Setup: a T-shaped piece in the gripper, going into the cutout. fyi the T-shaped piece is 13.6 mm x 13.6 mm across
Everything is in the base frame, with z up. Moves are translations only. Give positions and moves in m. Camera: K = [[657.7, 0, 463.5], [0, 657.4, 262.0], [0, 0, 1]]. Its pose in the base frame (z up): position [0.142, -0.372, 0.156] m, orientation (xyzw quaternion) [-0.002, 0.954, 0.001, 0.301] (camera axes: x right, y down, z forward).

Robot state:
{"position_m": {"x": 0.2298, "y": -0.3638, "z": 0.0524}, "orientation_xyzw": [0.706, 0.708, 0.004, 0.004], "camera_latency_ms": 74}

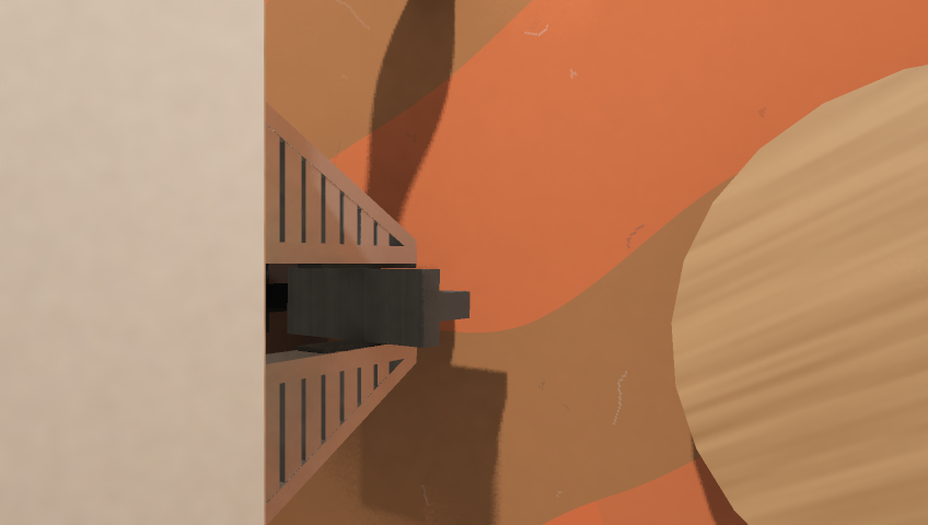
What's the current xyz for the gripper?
{"x": 0.2298, "y": -0.3638, "z": 0.0524}
